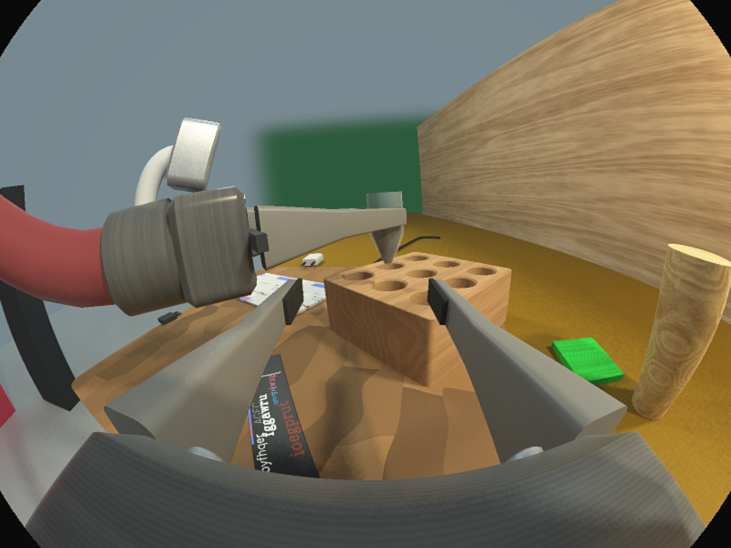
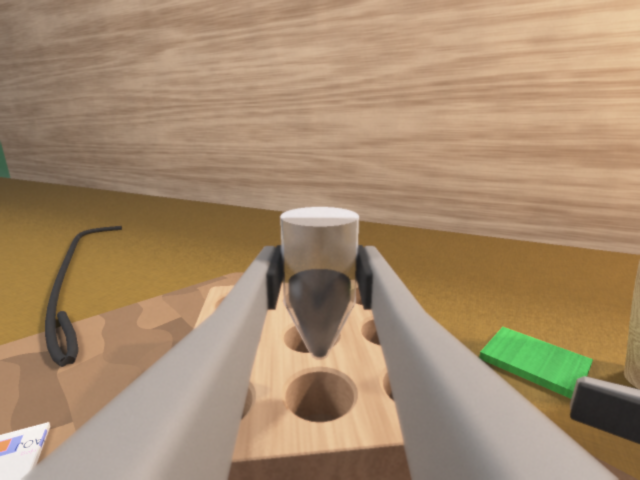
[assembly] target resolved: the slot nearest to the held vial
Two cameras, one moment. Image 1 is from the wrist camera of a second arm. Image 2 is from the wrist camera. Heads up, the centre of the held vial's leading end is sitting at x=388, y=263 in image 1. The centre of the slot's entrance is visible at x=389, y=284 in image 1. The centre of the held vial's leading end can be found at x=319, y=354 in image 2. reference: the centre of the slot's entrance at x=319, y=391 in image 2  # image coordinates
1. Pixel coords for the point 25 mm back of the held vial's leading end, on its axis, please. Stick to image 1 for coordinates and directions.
x=386, y=232
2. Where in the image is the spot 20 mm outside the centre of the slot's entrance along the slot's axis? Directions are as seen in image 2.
x=319, y=350
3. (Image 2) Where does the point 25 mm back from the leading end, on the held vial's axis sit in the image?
x=319, y=297
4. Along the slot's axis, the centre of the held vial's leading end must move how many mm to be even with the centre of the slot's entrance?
17.6 mm
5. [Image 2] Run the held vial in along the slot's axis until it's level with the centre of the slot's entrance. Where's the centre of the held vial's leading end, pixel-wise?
x=319, y=391
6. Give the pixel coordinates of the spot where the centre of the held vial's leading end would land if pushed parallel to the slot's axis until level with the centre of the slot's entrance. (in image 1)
x=389, y=284
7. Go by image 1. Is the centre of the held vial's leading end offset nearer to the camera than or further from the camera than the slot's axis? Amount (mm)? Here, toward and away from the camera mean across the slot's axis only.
Further, 0.2 mm
